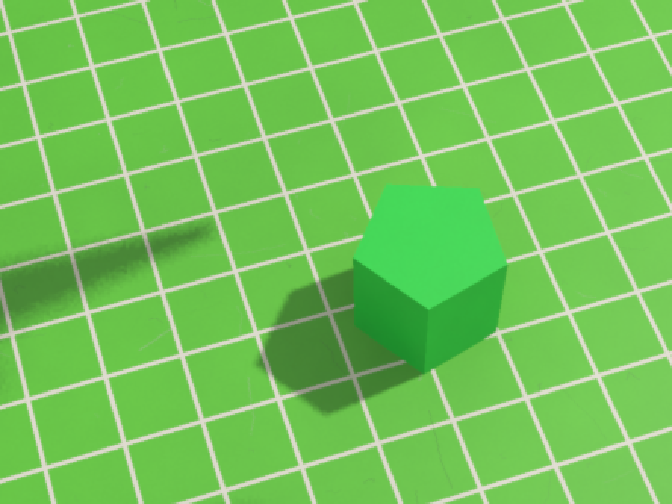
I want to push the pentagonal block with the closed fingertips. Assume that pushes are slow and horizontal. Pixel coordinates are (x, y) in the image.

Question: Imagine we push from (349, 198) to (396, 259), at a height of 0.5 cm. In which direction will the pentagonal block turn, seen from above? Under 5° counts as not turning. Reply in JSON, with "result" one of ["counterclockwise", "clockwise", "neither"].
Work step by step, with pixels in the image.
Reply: In the image, it goes mostly down.
The center of mass is at (428, 275). Projected to the push's height, it's at (426, 299).
The push's line passes through the center of mass.
Pushing down, through the center of mass, slides it with almost no turn.
Answer: {"result": "neither"}
